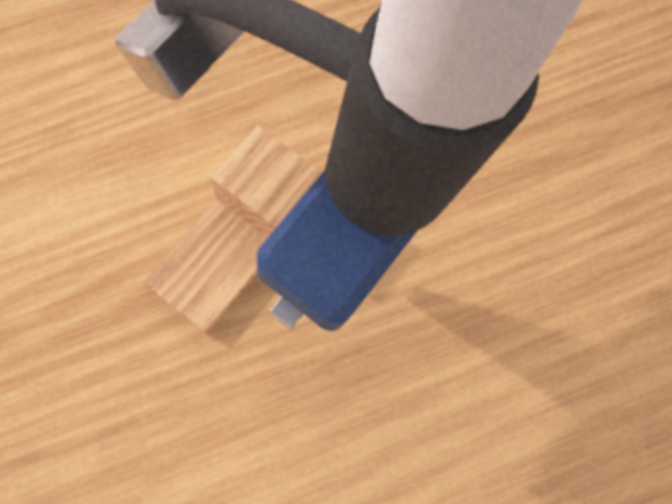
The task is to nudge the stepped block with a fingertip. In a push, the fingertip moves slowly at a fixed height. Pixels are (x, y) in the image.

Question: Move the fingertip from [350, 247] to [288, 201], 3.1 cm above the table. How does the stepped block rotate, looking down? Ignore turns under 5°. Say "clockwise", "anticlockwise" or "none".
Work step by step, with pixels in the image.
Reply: In the image, it goes mostly left.
The center of mass is at [250, 212]. Projected to the push's height, it's at [250, 204].
The push's line passes above the center of mass.
Pushing left, above the center of mass, turns it counterclockwise.
Answer: anticlockwise
